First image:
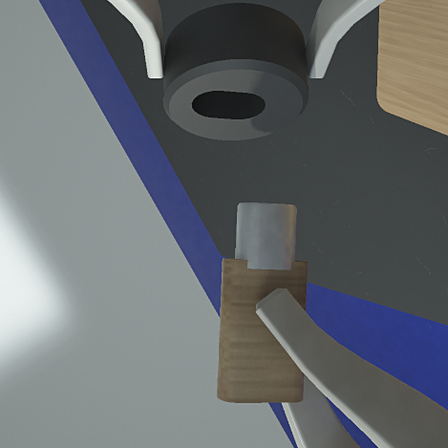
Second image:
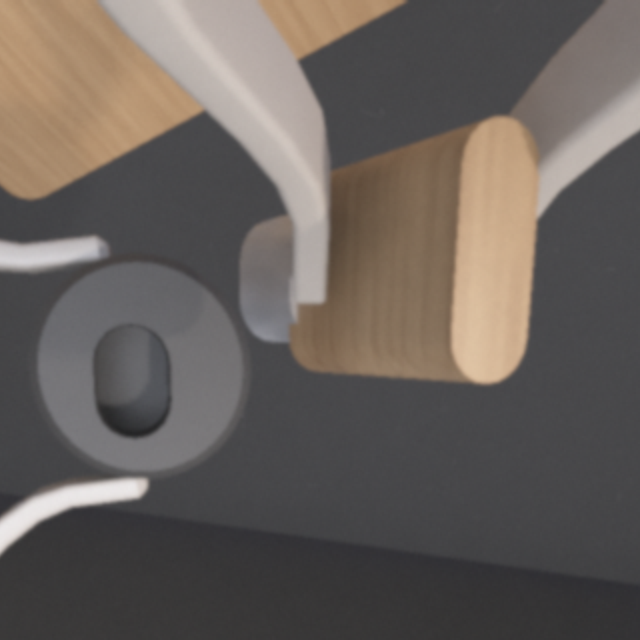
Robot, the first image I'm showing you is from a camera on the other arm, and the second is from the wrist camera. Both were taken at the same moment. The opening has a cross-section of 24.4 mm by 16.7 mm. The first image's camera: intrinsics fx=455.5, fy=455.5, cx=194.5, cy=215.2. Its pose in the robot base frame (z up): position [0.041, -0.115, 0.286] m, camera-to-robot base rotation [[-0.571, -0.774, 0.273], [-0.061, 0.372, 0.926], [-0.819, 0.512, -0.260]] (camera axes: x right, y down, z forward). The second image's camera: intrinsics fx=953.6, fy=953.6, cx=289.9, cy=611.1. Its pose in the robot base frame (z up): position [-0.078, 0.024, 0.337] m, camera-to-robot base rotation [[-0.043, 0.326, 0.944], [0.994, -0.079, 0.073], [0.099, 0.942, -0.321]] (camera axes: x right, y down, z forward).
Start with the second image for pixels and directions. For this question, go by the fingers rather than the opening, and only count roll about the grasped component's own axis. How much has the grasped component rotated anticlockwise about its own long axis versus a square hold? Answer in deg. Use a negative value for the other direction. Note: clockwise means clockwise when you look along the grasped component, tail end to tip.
0
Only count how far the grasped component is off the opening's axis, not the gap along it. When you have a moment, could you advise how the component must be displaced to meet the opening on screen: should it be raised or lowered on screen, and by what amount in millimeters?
Lowered, 19.6 mm
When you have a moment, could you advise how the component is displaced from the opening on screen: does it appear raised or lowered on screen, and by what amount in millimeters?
Raised, 19.6 mm
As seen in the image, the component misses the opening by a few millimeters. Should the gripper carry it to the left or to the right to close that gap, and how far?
To the left, 27.7 mm
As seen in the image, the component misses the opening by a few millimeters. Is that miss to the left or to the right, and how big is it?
To the right, 27.7 mm
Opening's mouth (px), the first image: [228, 105]
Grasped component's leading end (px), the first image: [267, 204]
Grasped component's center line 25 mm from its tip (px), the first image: [264, 271]
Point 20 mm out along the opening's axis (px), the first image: [229, 161]
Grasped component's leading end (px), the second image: [273, 282]
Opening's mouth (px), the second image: [132, 382]
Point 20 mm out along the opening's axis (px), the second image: [133, 386]
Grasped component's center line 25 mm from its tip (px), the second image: [332, 275]
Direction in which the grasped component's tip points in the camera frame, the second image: [-0.42, -0.25, 0.87]
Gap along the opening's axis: 0.0239 m
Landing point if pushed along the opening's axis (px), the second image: [257, 288]
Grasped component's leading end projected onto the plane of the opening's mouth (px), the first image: [264, 147]
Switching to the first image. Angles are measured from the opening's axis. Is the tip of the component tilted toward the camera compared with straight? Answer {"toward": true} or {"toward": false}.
{"toward": true}
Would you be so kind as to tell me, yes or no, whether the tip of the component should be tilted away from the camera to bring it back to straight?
Yes
